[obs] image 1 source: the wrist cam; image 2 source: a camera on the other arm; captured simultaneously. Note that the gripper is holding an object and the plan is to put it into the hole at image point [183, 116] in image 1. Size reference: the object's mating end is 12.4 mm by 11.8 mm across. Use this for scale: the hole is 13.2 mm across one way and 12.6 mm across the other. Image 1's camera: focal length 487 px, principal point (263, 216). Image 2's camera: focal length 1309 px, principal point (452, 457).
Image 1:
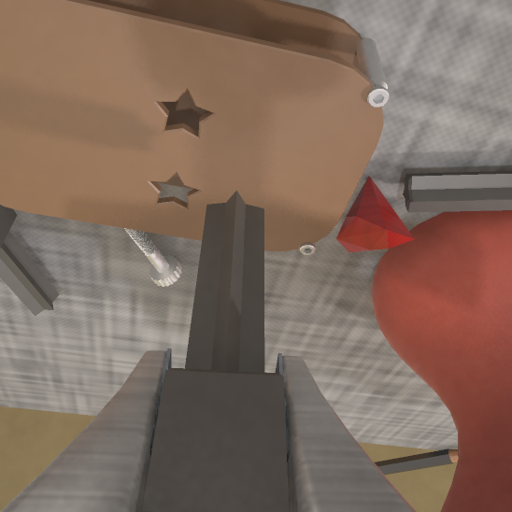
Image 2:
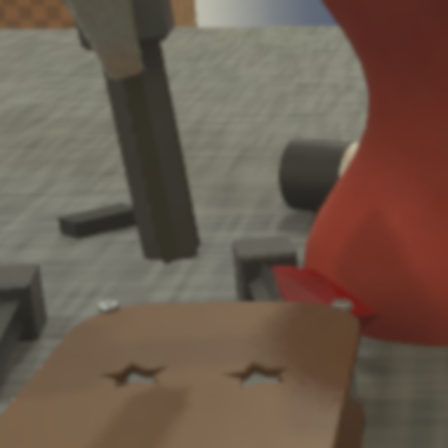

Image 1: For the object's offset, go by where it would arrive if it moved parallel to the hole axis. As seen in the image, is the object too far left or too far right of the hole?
Too far right
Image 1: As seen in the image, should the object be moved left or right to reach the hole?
Left
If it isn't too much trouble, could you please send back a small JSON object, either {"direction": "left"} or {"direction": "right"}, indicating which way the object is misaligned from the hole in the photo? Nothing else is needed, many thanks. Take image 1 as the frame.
{"direction": "right"}
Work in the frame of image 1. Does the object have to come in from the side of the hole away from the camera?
Yes
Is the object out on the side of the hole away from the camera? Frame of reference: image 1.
Yes
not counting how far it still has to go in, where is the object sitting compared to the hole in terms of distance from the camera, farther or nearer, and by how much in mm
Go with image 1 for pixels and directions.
farther, 7.8 mm
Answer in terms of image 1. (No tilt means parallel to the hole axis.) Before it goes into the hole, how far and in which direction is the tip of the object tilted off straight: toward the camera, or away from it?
6° away from the camera
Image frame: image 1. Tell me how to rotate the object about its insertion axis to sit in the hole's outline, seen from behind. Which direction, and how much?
Clockwise, 7 degrees
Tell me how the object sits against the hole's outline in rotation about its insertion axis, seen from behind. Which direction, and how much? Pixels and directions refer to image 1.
Counterclockwise, 7 degrees
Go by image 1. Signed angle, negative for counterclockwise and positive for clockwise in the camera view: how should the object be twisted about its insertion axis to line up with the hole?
7°
